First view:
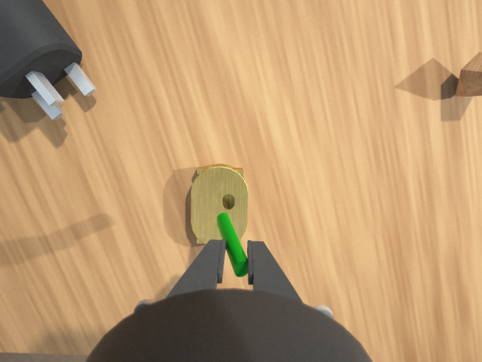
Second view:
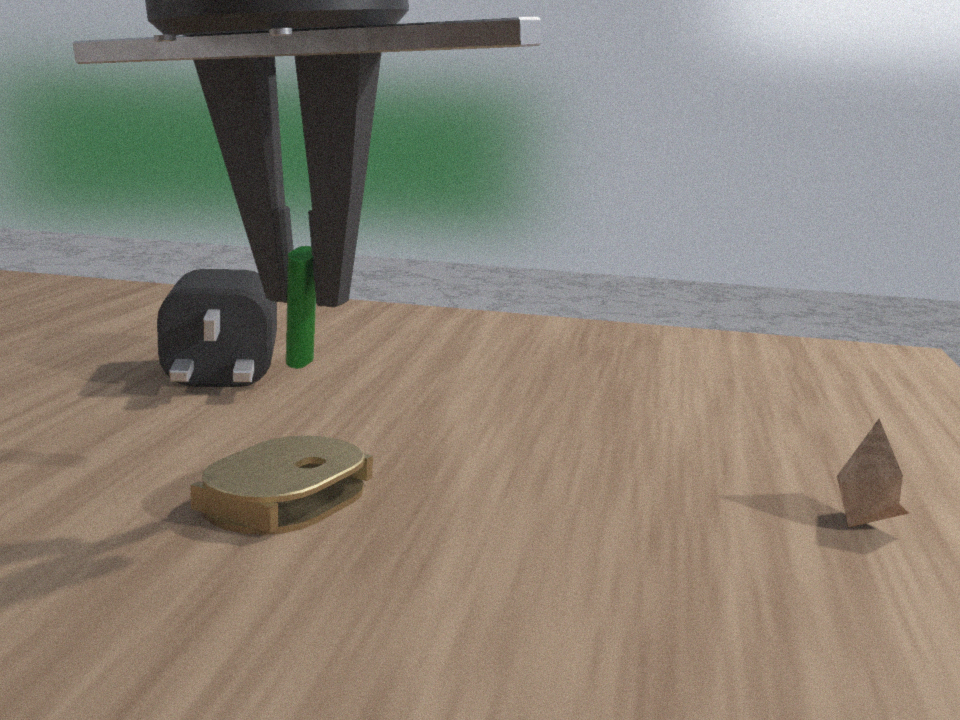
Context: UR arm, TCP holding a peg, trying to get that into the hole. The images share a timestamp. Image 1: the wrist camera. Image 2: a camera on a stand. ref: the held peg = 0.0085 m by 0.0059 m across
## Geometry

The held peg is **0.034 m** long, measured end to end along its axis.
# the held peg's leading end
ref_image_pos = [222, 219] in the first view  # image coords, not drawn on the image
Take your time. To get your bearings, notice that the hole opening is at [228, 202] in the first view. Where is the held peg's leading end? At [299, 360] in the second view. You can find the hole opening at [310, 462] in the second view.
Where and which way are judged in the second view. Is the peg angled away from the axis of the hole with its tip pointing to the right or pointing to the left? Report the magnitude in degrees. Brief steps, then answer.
Tip at [299, 360]
30 mm back along its center line: [302, 265]
If it were straight, that would be at [299, 250]
The difference has a component of 3.0 px to the right
At about 3.89 px/mm, that's 3.0 / 3.89 = 0.8 mm
Its tail end leans asin(0.8 / 30) = 2° that way, so its tip points to the left
Answer: Left, 2°
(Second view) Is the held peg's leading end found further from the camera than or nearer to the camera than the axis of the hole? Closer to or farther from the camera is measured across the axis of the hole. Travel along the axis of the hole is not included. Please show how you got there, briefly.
The second view: tip at [299, 360], hole at [310, 462]
The first view: tip at [222, 219], hole at [228, 202]
Let g be the gap along the axis, d the offset away from the second view's camera, and s the offset to the right in the second view
s ≈ -3.0 mm
In the second view it looks 27.8 mm out along the axis: 0.94 g + 0.35 d = 27.8
In the first view it looks 8.5 mm out along the axis: 0.29 g - 0.81 d - 0.51 s = 8.5
Solving: g = 28.9 mm, d = 1.8 mm
Answer: Further
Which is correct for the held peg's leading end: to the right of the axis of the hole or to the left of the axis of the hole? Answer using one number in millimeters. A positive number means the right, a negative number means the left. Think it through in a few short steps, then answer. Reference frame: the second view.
Tip at [299, 360], hole at [310, 462]
Gap along the axis ≈ 29.1 mm
Pushed straight in, it lands at [299, 460]
Its miss has a component of 11.0 px to the left
Scale that way ≈ 3.64 px/mm
Offset = 11.0 / 3.64 = 3.0 mm
Answer: -3.0
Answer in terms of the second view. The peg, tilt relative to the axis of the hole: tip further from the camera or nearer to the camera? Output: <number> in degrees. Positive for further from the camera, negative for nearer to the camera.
+21
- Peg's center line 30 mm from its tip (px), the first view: [239, 262]
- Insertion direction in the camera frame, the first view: [-0.06, -0.22, 0.97]
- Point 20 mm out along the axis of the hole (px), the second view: [310, 393]
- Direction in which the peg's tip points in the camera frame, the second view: [-0.12, 0.81, 0.58]
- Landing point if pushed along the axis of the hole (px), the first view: [222, 202]
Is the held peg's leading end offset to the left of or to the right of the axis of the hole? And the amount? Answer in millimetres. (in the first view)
Left, 3.5 mm
